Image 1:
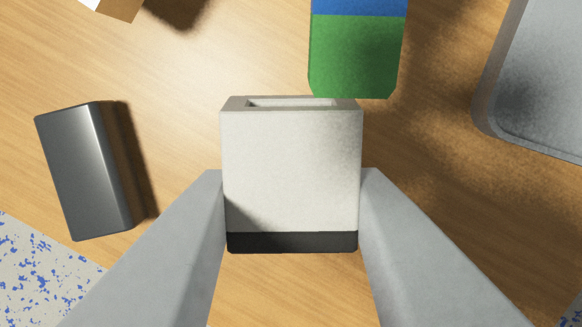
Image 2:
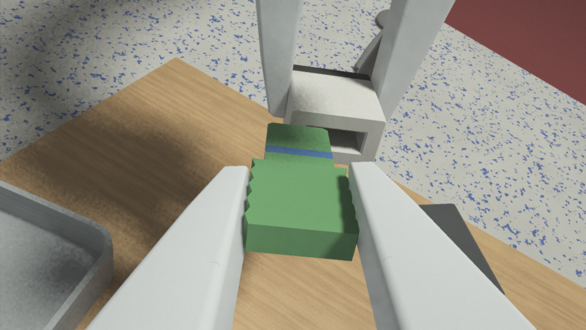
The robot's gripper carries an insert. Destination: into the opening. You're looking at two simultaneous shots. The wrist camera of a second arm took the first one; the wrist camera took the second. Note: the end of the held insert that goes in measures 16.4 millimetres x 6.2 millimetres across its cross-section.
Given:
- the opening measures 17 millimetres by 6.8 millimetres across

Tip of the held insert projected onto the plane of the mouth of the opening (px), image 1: (349, 103)
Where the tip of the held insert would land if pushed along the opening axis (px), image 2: (295, 130)
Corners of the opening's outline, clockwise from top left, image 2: (307, 126), (365, 133), (360, 152), (303, 146)
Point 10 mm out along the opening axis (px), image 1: (290, 51)
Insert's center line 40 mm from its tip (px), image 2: (300, 216)
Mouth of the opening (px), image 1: (290, 102)
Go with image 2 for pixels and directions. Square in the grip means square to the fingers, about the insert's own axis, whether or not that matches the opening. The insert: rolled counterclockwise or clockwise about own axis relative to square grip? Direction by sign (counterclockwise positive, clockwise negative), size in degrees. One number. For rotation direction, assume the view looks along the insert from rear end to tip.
-9
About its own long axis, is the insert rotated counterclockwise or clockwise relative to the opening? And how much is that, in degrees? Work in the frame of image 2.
Counterclockwise, 1°
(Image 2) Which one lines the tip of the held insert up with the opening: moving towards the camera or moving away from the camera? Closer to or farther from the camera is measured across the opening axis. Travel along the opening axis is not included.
Away
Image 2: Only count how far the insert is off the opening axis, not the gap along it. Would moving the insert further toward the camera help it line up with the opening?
No
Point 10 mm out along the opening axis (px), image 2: (338, 160)
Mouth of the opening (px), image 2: (334, 140)
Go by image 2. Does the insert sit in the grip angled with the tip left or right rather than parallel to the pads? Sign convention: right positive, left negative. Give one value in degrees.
-1
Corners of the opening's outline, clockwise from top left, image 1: (250, 99), (331, 98), (334, 105), (247, 106)
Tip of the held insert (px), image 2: (296, 133)
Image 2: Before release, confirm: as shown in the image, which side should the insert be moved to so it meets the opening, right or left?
Right
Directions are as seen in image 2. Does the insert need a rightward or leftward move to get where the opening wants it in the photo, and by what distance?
Rightward, 11 mm
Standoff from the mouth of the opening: 2 mm
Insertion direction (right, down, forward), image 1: [0.01, 0.95, 0.32]
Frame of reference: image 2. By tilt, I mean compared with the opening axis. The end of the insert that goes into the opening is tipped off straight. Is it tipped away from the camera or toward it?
away
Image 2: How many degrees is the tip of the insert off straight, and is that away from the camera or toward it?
8°, away from the camera
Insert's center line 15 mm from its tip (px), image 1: (356, 15)
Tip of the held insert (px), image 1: (349, 94)
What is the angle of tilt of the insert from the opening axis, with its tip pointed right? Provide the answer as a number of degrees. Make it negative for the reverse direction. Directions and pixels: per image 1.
-3
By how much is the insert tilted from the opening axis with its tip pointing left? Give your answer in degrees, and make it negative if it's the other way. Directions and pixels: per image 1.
3
